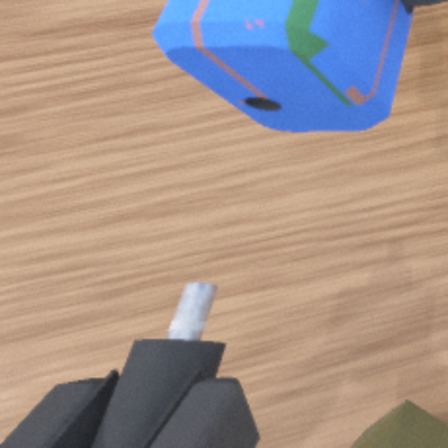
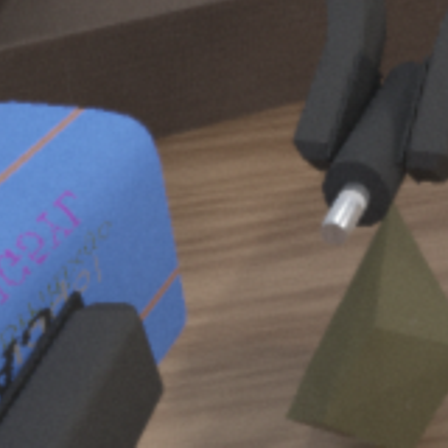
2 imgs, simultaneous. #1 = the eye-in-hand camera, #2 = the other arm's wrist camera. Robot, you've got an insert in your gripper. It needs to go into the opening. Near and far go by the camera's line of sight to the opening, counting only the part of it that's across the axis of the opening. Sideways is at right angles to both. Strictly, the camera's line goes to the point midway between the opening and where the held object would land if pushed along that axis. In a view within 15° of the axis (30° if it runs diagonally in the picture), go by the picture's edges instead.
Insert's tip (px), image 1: (202, 285)
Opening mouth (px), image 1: (263, 104)
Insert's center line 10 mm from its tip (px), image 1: (173, 365)
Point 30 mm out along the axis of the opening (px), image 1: (171, 355)
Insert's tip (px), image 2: (333, 234)
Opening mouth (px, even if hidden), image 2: (134, 238)
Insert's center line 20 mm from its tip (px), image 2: (389, 134)
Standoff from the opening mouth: 20.3 mm
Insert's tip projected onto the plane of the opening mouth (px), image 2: (252, 373)
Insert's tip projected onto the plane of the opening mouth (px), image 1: (251, 149)
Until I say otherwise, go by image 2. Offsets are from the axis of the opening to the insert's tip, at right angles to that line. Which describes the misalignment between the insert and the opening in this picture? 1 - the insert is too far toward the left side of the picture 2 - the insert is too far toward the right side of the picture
2
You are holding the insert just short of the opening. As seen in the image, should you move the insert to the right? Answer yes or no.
No
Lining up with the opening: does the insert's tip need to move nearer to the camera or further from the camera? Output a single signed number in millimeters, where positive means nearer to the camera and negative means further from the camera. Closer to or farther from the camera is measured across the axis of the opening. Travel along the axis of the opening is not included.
8.3
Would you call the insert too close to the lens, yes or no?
No
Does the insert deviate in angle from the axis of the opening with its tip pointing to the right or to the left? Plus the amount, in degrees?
0.8 degrees right
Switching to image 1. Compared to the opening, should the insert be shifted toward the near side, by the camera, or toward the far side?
Toward the near side, 21.4 mm.
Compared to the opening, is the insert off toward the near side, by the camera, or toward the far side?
Toward the far side, 21.4 mm.
